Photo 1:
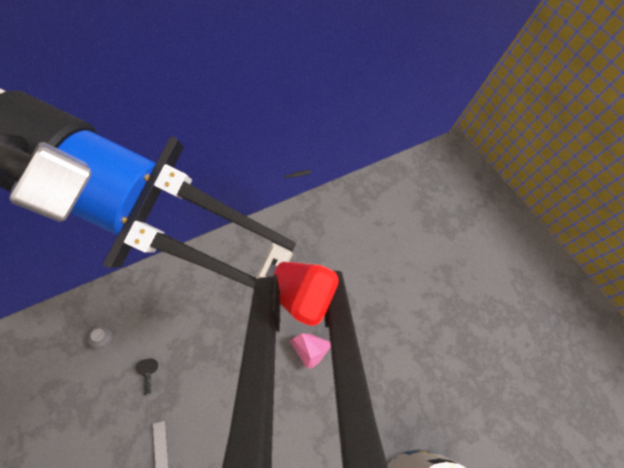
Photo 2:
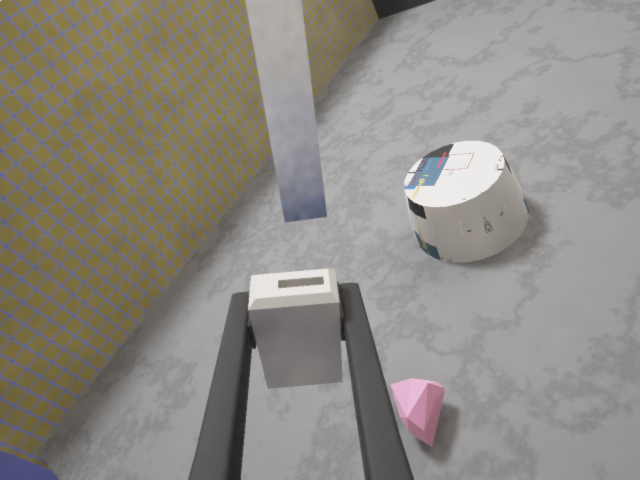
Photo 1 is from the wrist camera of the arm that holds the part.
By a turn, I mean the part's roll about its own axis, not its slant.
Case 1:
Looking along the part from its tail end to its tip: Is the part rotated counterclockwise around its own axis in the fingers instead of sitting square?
no
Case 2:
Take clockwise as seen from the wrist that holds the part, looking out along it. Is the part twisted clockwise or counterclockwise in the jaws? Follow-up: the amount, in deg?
30° clockwise
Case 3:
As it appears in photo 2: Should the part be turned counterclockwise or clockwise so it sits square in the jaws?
counterclockwise
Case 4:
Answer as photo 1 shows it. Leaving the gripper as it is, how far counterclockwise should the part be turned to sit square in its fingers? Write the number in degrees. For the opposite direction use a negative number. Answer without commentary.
30
